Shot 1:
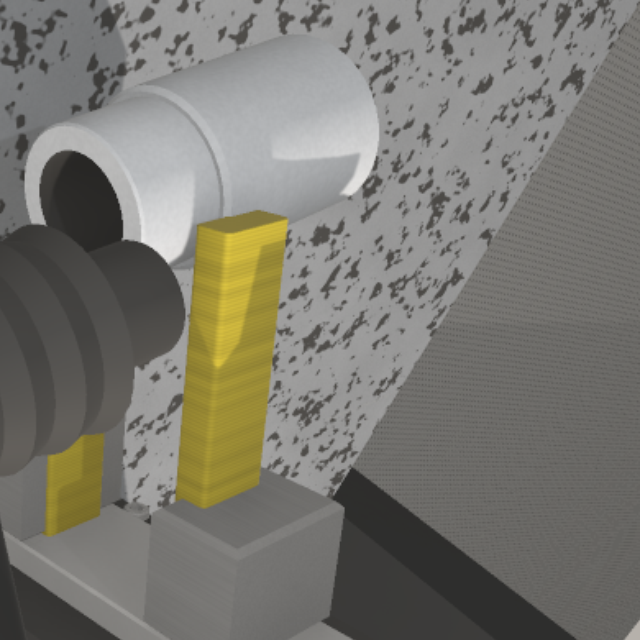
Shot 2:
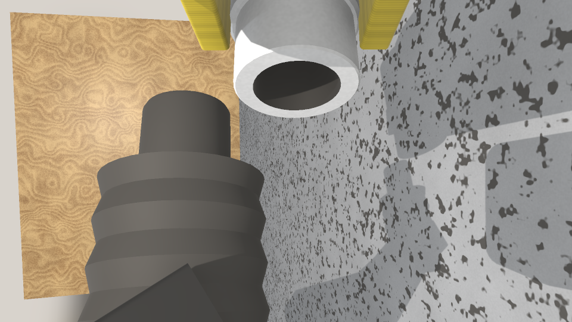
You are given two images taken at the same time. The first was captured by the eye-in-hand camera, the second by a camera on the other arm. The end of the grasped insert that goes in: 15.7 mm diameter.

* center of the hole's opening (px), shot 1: [79, 210]
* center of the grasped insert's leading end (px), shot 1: [144, 296]
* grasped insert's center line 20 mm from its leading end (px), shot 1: [18, 346]
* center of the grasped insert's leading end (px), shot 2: [187, 112]
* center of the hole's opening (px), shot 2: [296, 88]
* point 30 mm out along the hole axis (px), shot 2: [301, 235]
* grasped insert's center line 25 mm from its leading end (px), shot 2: [182, 249]
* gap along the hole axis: 7.6 mm
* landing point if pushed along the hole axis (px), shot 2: [191, 77]
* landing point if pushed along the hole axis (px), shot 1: [186, 277]
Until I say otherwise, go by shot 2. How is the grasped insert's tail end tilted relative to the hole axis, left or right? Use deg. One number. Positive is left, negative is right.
-3
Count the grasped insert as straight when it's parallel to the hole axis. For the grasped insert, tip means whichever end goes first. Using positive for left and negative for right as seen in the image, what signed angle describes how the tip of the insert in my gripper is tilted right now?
3°
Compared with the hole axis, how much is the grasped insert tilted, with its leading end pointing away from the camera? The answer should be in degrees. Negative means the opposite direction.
-1
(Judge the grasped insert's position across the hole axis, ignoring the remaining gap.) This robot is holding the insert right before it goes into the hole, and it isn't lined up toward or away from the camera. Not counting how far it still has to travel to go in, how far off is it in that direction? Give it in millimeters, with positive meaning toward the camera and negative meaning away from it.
+1.9 mm
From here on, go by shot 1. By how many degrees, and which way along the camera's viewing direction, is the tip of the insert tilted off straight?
2° toward the camera
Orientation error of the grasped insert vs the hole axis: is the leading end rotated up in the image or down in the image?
down
